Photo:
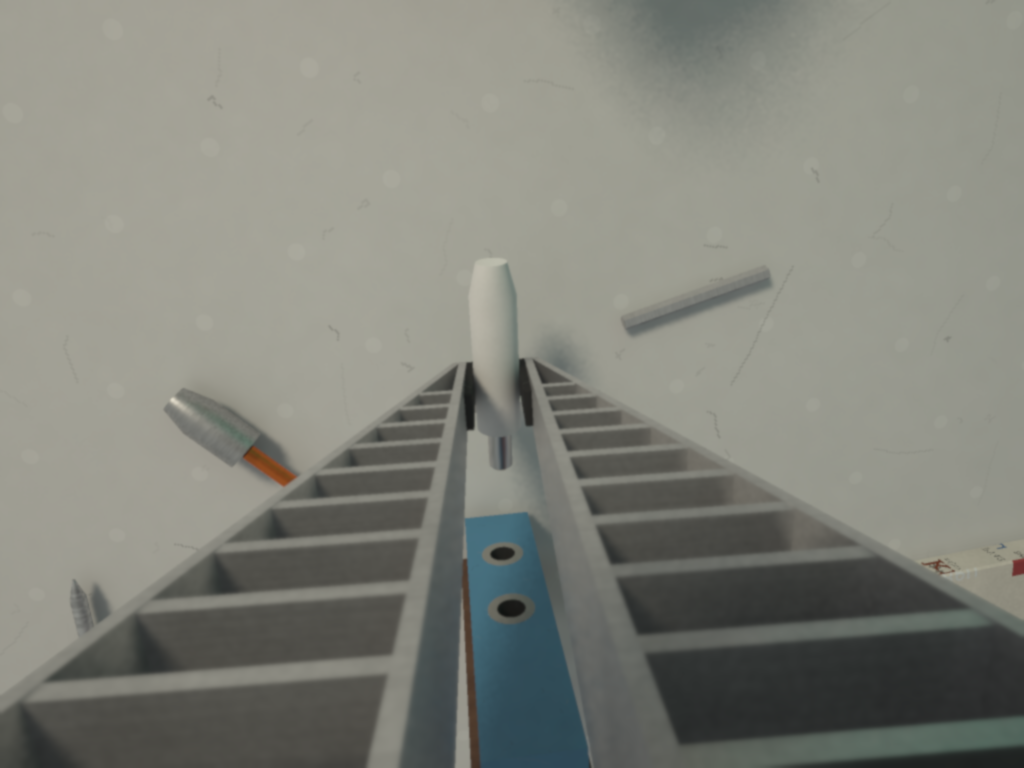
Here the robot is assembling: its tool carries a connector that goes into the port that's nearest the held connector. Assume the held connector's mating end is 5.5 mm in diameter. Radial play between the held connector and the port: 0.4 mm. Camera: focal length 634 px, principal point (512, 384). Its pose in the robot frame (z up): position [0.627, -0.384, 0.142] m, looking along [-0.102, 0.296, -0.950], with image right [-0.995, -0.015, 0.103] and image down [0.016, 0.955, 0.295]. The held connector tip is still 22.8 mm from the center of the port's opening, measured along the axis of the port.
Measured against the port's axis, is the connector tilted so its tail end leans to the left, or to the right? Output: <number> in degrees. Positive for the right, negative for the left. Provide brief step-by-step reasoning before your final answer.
Tip at (501, 466)
30 mm back along its center line: (495, 349)
If it were straight, that would be at (492, 343)
The difference has a component of 2.4 px to the right
At about 4.55 px/mm, that's 2.4 / 4.55 = 0.5 mm
Its tail end leans asin(0.5 / 30) = 1° that way, so its tip points to the left
=> 1
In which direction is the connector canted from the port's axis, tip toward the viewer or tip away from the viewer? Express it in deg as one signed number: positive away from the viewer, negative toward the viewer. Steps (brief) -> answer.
Tip at (501, 466)
30 mm back along its center line: (495, 349)
If it were straight, that would be at (492, 343)
The difference has a component of 4.8 px toward the viewer
At about 1.11 px/mm, that's 4.8 / 1.11 = 4.3 mm
Its tail end leans asin(4.3 / 30) = 8° that way, so its tip points away from the viewer
=> 8
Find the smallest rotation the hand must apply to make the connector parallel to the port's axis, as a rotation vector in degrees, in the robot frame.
[8, 1, 1]
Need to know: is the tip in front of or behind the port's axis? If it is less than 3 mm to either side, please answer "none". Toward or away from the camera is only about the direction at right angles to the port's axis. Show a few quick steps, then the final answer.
Tip at (501, 466), port at (502, 553)
Gap along the axis ≈ 22.8 mm
Pushed straight in, it lands at (507, 550)
Its miss has a component of 3.2 px away from the viewer
Scale that way ≈ 2.24 px/mm
Offset = 3.2 / 2.24 = 1.4 mm
=> none
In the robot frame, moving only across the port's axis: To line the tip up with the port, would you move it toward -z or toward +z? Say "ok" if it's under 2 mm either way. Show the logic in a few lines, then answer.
Move to the right ≈ -1.2 mm, along [-1.00, -0.07, 0.05]
Move away from the viewer ≈ -1.4 mm, along [-0.05, 0.00, -1.00]
z: -1.2 × 0.05 + -1.4 × -1.0 = 1.3 mm
=> ok
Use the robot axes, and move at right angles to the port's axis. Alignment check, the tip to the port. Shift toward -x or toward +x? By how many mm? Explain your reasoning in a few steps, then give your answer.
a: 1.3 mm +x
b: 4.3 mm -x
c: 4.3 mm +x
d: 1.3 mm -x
Move to the right ≈ -1.2 mm, along [-1.00, -0.07, 0.05]
Move away from the viewer ≈ -1.4 mm, along [-0.05, 0.00, -1.00]
x: -1.2 × -1.0 + -1.4 × -0.05 = 1.3 mm
=> a
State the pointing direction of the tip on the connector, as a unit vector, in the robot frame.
[-0.06, 0.99, -0.15]
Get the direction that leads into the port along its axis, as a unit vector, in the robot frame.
[-0.07, 1.00, 0.00]
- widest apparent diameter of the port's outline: 25 px
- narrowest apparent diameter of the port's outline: 14 px
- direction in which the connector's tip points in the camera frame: [0.03, 0.90, 0.44]
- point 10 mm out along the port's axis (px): (499, 517)
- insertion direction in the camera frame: [0.06, 0.95, 0.30]
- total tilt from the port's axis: 8°
